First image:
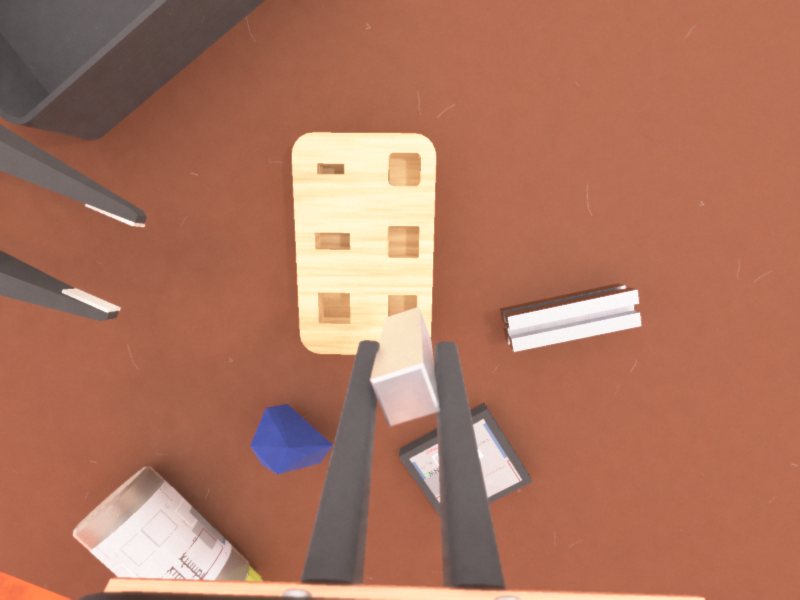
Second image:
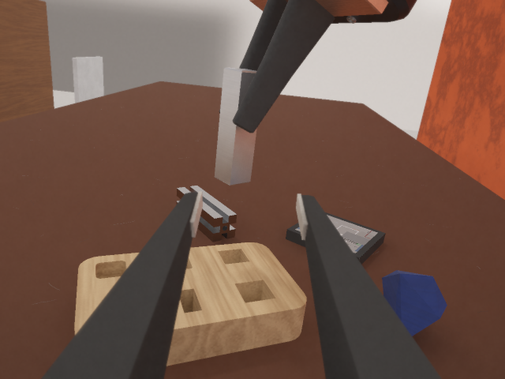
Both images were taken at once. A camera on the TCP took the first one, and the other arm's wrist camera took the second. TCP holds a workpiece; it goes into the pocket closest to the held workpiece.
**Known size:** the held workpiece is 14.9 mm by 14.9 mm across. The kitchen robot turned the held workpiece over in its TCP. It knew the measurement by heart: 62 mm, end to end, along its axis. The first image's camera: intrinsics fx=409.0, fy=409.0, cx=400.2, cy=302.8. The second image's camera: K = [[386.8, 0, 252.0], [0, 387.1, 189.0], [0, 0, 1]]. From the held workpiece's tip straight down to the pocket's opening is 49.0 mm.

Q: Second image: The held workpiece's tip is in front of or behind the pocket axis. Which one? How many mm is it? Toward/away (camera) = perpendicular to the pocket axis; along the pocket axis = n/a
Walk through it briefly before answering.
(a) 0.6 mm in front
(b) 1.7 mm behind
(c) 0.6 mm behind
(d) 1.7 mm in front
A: The second image: leading end at [232, 180], pocket at [233, 256]
The first image: leading end at [408, 328], pocket at [402, 309]
Let g be the gap along the axis, d the offset away from the second image's camera, and s the offset to the right in the second image
s ≈ -4.8 mm
In the second image it looks 43.1 mm out along the axis: 0.86 g + 0.5 d + 0.01 s = 43.1
In the first image it looks 3.0 mm across the axis (right is positive): 0.96 d - 0.28 s = 3.0
Solving: g = 49.2 mm, d = 1.7 mm
So: b
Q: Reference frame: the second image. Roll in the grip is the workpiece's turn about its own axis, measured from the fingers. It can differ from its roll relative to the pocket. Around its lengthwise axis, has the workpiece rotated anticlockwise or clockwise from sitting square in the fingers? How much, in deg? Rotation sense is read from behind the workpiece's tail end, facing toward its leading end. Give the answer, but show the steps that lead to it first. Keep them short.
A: Across its leading end, its midline runs from [223, 181] to [241, 179]
Square in the fingers, that would run from [221, 180] to [243, 180]
So it's rolled about 20° anticlockwise
So: Anticlockwise, 20°
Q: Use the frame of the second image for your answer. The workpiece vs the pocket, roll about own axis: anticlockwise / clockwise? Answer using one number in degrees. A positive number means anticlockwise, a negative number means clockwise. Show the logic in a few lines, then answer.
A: Across its leading end, its midline runs from [223, 181] to [241, 179]
Matched to the pocket, that would run from [221, 180] to [243, 180]
So it's rolled about 20° anticlockwise
So: 20
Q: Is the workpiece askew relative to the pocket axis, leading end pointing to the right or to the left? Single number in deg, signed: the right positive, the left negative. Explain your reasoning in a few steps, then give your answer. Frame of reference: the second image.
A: Leading end at [232, 180]
50 mm back along its center line: [241, 92]
If it were straight, that would be at [239, 92]
The difference has a component of 1.7 px to the right
At about 1.87 px/mm, that's 1.7 / 1.87 = 0.9 mm
Its tail end leans asin(0.9 / 50) = 1° that way, so its leading end points to the left
So: -1
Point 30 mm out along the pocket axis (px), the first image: [401, 324]
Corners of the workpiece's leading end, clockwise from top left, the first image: [387, 318], [418, 308], [428, 337], [398, 347]
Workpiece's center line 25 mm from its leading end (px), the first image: [407, 349]
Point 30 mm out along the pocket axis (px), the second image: [237, 212]
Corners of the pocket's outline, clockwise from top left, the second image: [217, 251], [241, 248], [249, 261], [225, 264]
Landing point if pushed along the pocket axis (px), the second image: [225, 254]
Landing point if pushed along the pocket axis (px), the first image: [408, 302]
